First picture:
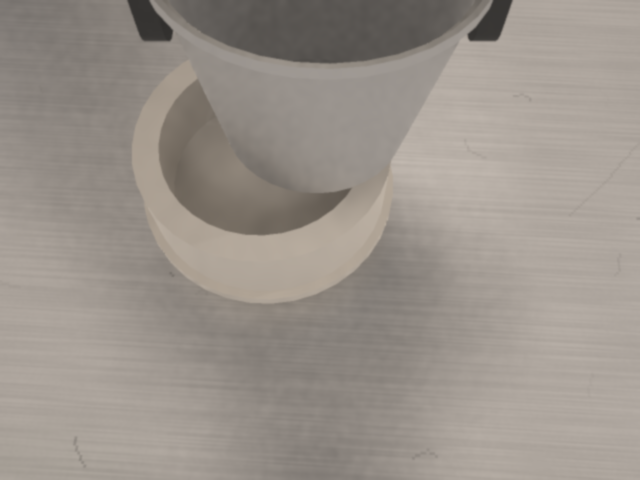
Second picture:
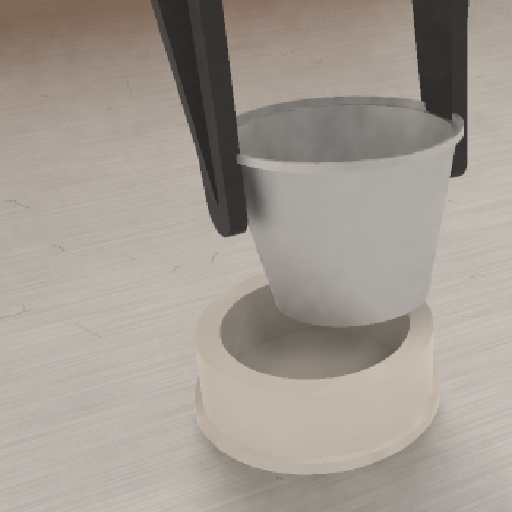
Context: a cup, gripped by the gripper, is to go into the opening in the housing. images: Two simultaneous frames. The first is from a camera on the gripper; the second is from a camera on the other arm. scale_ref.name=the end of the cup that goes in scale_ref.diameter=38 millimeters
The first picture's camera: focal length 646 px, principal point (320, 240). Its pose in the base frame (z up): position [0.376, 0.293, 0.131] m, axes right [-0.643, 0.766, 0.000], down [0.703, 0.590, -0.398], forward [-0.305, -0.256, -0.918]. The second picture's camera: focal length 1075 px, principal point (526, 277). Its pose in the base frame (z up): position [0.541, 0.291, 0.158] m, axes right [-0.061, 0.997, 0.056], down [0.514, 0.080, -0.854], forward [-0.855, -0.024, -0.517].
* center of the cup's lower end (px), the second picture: (352, 292)
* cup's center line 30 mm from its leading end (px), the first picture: (318, 6)
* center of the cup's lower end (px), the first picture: (314, 121)
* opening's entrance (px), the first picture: (262, 140)
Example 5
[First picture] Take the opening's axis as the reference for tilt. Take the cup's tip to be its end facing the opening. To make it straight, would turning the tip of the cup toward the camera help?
No
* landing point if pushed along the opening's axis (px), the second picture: (353, 305)
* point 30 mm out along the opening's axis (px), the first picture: (248, 49)
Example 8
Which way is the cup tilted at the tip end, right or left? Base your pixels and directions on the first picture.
Left
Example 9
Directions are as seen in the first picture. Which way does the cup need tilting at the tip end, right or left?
Right
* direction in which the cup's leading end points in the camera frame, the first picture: [-0.03, 0.52, 0.85]
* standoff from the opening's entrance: 3.8 mm
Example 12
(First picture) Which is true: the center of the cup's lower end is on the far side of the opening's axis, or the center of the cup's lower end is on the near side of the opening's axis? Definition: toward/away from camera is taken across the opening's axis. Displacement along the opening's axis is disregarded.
far side
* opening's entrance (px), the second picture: (316, 323)
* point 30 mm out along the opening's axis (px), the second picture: (310, 215)
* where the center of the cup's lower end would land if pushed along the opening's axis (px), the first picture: (314, 131)
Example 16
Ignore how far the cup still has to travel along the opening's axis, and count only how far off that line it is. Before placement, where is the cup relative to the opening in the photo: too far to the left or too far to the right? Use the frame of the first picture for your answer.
It's too far to the right.
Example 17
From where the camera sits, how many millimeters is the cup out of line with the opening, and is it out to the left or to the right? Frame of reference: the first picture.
11.7 mm, to the right
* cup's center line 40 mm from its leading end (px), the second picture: (341, 138)
